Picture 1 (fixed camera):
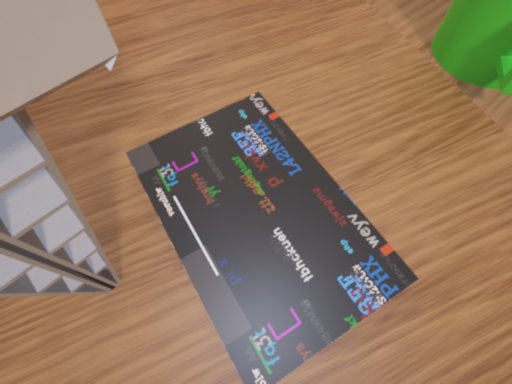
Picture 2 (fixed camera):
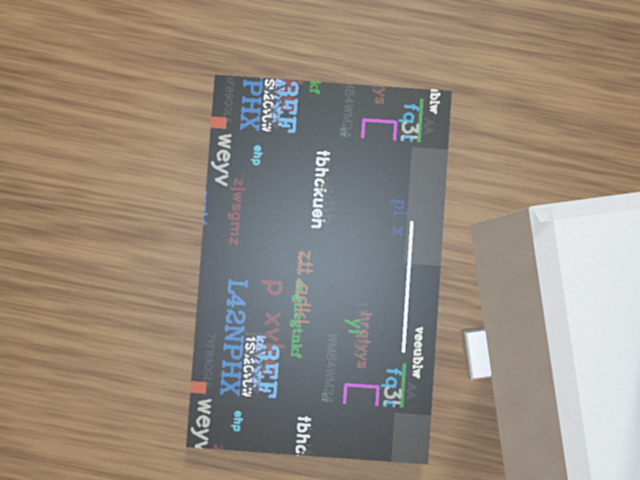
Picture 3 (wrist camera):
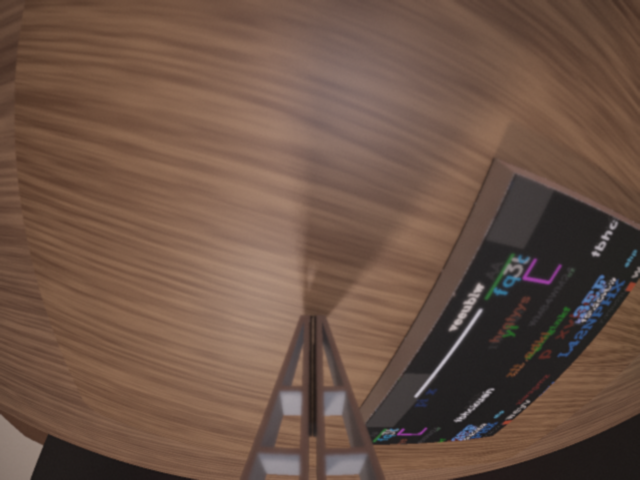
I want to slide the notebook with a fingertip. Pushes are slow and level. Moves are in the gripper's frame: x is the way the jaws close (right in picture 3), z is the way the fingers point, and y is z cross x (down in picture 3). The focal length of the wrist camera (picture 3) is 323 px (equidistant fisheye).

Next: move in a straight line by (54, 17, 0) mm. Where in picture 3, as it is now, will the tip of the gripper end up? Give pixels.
(454, 349)

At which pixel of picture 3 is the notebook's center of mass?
(501, 357)

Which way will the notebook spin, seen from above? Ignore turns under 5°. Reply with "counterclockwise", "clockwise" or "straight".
straight
